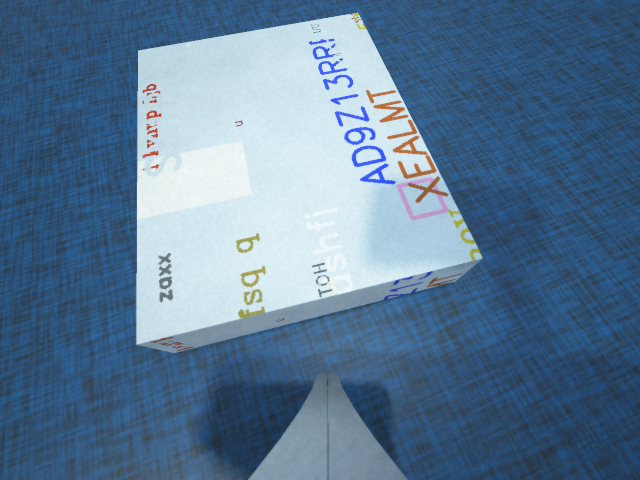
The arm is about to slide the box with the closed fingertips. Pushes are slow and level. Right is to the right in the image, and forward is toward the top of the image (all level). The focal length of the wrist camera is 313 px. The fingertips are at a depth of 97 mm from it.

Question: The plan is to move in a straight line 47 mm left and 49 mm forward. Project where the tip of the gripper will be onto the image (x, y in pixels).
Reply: (202, 238)

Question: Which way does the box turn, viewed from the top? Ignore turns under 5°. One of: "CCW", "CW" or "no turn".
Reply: CW

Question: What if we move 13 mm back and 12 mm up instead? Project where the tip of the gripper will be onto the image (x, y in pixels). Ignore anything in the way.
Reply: (328, 436)
